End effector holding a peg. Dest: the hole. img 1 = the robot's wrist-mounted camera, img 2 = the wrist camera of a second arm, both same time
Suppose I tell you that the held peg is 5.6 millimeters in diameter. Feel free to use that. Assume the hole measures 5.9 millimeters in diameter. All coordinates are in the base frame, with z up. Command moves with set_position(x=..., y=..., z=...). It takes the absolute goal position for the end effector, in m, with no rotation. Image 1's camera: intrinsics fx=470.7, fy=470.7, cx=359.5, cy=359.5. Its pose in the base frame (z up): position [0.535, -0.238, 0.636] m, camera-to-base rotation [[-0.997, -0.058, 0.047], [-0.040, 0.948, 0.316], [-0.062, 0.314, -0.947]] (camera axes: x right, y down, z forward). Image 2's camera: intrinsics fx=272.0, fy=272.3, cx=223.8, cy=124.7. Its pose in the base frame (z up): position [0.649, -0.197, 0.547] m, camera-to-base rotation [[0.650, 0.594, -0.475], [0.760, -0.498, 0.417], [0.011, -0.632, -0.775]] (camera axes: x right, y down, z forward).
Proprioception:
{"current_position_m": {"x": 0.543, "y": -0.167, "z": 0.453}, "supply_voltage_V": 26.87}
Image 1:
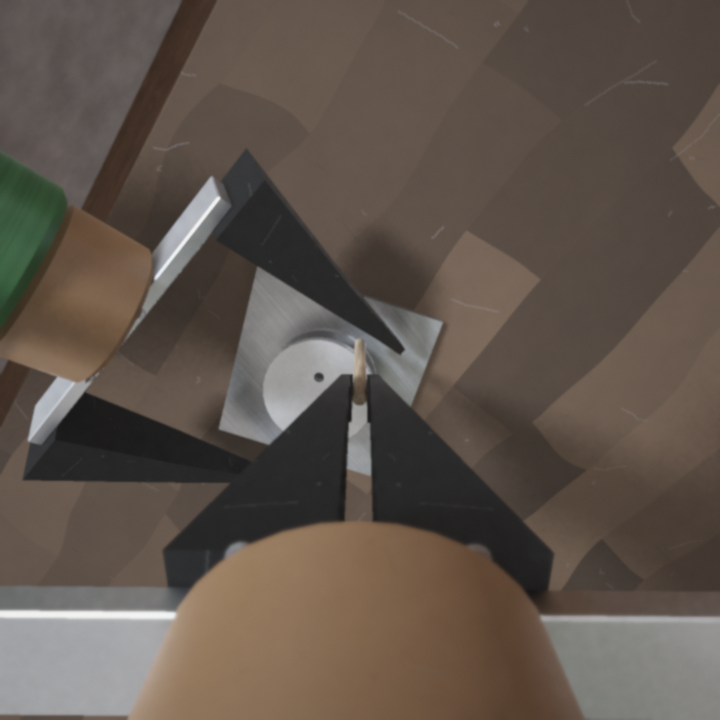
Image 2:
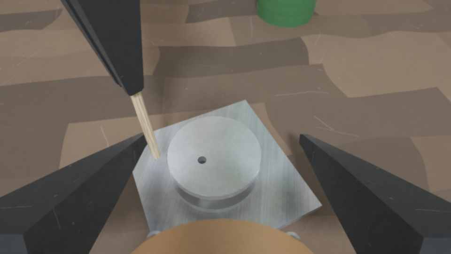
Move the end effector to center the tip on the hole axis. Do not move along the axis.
set_position(x=0.565, y=-0.146, z=0.453)
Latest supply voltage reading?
26.87 V
